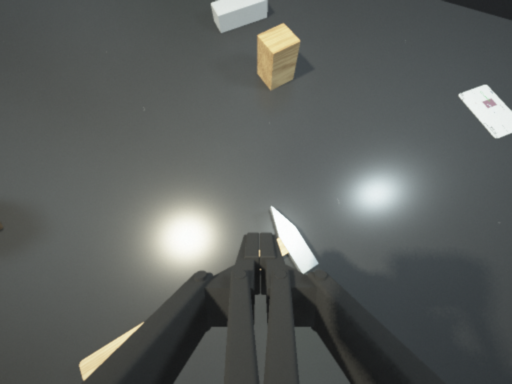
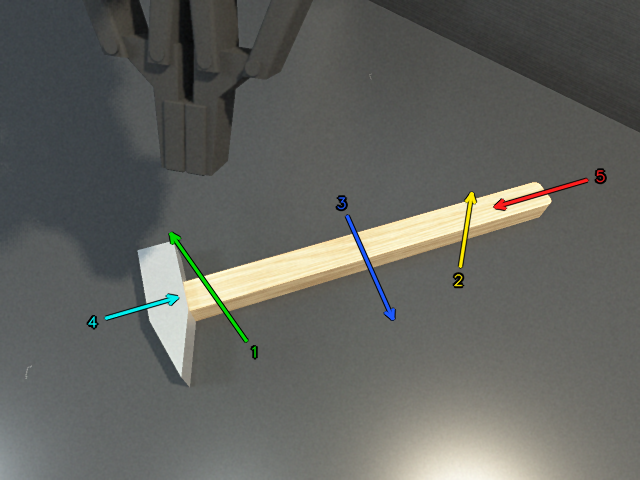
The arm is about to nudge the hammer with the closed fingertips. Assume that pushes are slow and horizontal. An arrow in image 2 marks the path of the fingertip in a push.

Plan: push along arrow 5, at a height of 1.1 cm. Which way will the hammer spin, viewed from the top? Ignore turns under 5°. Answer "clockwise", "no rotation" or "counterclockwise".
no rotation
